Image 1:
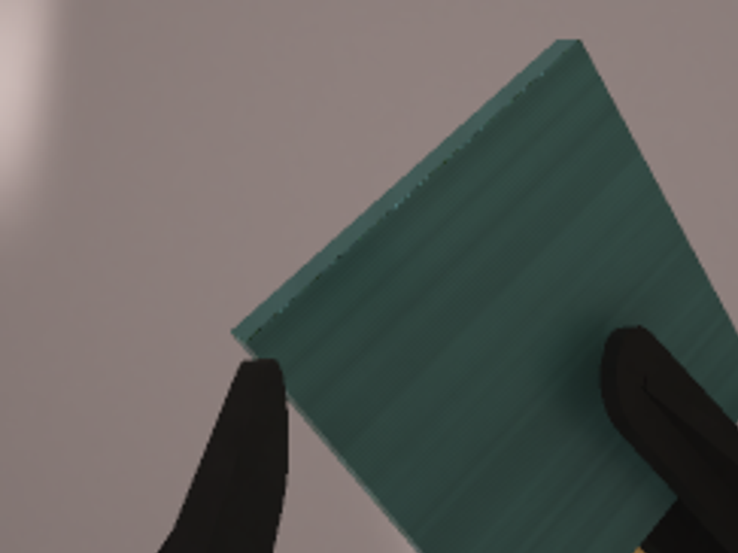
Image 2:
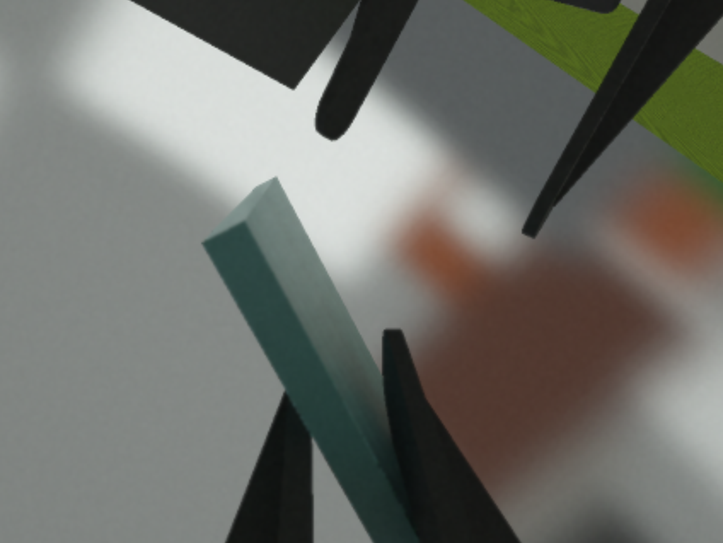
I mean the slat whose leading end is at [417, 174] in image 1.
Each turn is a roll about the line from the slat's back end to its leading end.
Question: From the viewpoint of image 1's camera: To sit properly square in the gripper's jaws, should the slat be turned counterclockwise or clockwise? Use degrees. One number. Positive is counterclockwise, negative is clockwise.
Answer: +25
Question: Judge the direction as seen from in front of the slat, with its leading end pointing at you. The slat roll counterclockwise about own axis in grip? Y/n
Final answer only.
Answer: no
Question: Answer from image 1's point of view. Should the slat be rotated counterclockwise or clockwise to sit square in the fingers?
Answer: counterclockwise
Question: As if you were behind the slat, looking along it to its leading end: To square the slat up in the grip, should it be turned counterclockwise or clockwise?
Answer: clockwise
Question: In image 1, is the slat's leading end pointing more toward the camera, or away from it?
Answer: toward
